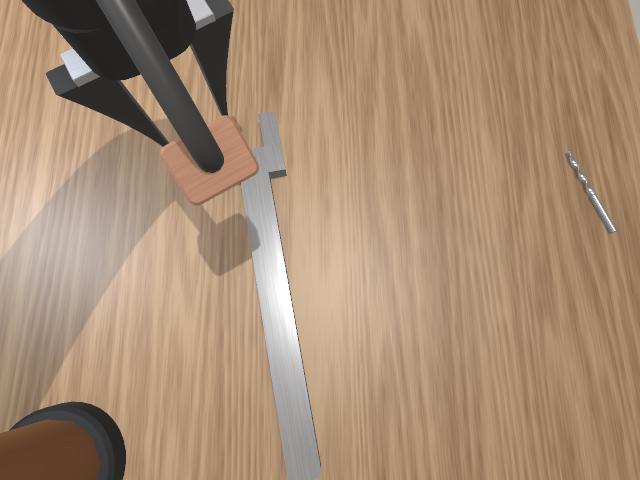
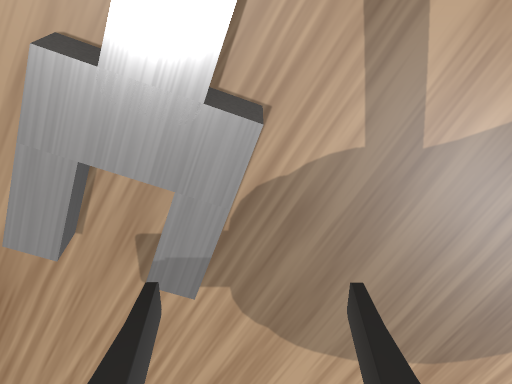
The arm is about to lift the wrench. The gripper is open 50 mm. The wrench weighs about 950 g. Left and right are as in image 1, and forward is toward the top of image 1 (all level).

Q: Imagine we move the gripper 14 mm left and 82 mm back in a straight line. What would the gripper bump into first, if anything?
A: Nothing
